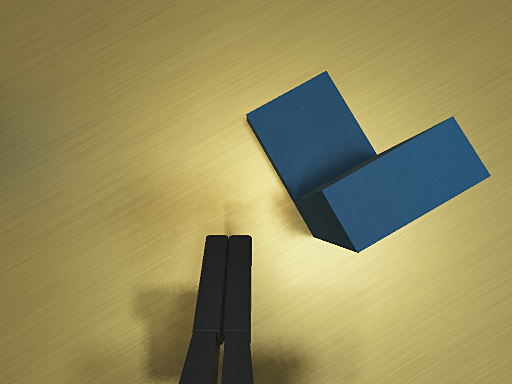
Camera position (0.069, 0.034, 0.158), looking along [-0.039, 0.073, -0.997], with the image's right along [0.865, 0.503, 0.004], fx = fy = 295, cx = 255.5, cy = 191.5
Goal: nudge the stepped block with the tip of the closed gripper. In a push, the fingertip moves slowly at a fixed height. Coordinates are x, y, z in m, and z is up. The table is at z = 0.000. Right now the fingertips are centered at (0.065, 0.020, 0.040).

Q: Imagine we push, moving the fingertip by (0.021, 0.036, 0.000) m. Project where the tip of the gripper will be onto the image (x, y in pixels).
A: (319, 192)

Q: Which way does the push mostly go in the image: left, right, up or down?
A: right

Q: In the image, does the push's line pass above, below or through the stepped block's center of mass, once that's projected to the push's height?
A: Through it

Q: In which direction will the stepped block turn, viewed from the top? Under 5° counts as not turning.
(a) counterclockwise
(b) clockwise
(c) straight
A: c

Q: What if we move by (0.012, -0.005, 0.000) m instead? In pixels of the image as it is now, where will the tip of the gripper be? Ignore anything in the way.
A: (248, 269)

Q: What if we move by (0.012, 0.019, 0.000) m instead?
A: (278, 218)

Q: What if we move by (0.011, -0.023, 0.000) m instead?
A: (223, 308)

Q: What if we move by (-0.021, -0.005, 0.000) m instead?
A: (176, 228)

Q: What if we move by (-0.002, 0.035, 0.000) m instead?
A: (268, 165)

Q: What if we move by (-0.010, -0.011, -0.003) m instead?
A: (196, 254)

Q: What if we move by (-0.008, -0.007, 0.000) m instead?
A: (202, 249)
